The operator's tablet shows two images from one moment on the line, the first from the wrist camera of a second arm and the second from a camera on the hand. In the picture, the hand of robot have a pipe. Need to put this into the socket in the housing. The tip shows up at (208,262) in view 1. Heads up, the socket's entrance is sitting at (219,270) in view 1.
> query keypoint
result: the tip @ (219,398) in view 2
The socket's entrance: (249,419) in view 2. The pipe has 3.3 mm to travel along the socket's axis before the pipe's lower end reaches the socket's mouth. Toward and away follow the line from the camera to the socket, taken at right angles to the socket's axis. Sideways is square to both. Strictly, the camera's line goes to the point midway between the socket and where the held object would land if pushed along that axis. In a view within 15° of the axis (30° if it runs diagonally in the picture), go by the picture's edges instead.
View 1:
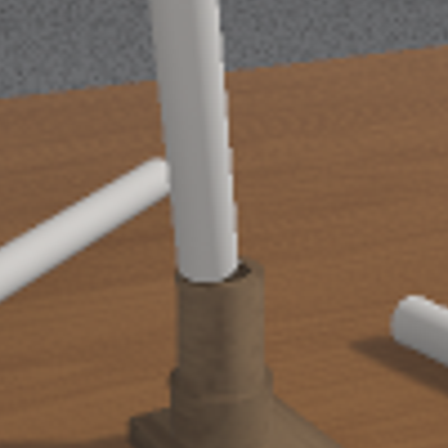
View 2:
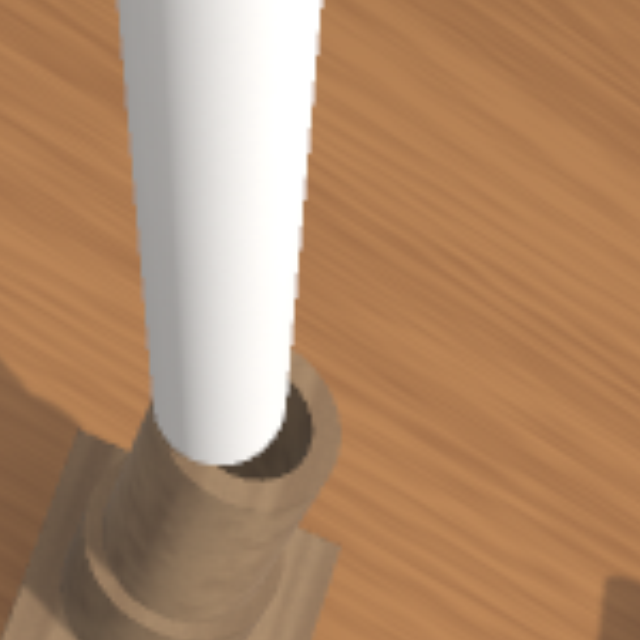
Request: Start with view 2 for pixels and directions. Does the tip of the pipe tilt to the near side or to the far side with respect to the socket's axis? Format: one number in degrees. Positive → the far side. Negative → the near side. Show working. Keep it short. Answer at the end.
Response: Tip at (219,398)
50 mm back along its center line: (219,101)
If it were straight, that would be at (412,2)
The difference has a component of 157.1 px to the near side
At about 11.65 px/mm, that's 157.1 / 11.65 = 13.5 mm
Its rear end leans asin(13.5 / 50) = 16° that way, so its tip points to the far side
Answer: 16
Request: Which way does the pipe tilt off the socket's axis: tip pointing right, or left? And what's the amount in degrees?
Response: Right, 10°
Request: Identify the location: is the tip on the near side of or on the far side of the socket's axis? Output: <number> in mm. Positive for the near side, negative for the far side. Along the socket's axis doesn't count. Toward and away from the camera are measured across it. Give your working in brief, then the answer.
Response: View 2: tip at (219,398), socket at (249,419)
View 1: tip at (208,262), socket at (219,270)
Let g be the gap along the axis, d the offset away from view 2's camera, and s the offset to the right in view 2
s ≈ -3.5 mm
In view 2 it looks 0.2 mm out along the axis: 0.58 g + 0.81 d + 0.01 s = 0.2
In view 1 it looks 1.7 mm out along the axis: 0.92 g + 0.36 d + 0.15 s = 1.7
Solving: g = 3.2 mm, d = -2.0 mm
Answer: 2.0
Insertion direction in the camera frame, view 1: [0.01, 0.96, 0.29]
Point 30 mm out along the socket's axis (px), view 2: (353,221)
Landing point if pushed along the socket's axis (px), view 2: (210,417)
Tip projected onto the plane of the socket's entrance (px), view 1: (208,276)
